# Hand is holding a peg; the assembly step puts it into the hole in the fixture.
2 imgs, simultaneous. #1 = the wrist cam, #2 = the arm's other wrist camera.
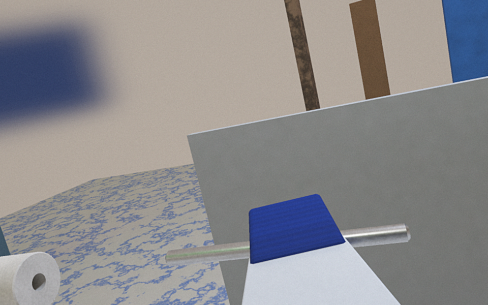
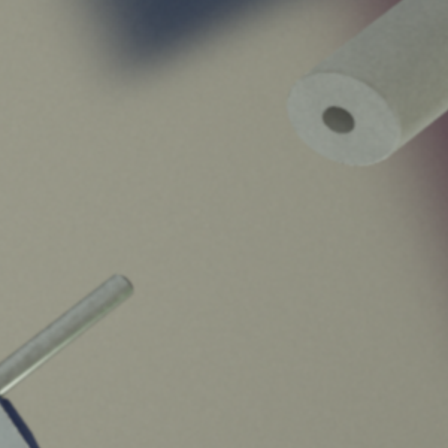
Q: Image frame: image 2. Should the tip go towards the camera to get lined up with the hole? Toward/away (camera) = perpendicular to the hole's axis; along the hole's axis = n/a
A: yes
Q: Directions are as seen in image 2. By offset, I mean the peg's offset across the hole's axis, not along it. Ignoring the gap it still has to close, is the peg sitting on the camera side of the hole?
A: No
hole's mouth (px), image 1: (39, 282)
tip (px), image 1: (167, 258)
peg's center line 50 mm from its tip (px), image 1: (336, 240)
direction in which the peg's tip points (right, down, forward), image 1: [-0.95, 0.17, 0.27]
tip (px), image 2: (126, 282)
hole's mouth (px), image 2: (338, 120)
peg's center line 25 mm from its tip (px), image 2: (12, 370)
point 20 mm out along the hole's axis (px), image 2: (251, 187)
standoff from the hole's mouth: 46 mm
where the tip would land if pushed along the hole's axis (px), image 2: (323, 129)
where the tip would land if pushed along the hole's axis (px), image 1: (45, 271)
